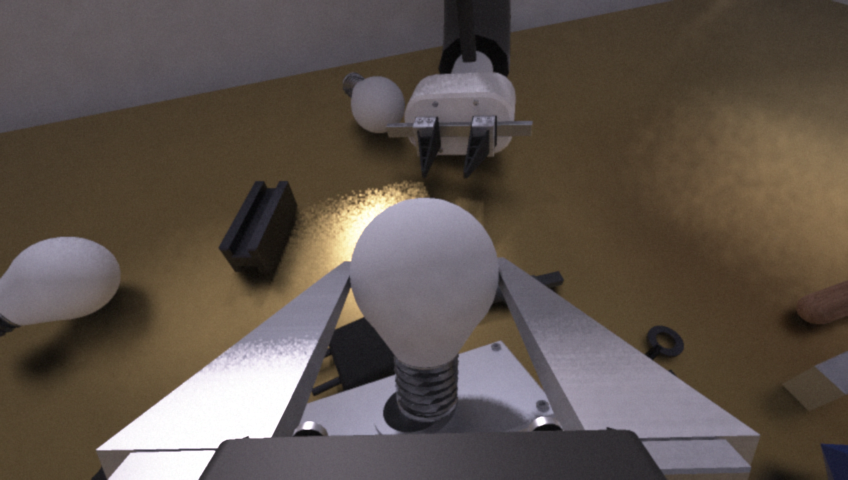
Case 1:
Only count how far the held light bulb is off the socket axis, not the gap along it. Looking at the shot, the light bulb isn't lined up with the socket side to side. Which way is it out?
Right
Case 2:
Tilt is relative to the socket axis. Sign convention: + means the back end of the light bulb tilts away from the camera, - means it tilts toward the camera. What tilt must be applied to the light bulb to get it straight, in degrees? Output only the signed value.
+2
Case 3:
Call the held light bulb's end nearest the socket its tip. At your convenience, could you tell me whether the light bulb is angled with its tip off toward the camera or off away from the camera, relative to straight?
Away
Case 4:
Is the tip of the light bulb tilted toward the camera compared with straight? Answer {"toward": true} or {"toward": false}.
{"toward": false}
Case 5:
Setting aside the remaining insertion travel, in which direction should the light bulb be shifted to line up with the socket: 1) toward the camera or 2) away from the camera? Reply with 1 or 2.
2
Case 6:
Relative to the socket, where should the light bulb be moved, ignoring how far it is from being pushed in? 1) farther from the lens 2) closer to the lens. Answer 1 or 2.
1
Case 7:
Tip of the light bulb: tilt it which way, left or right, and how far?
10° to the right
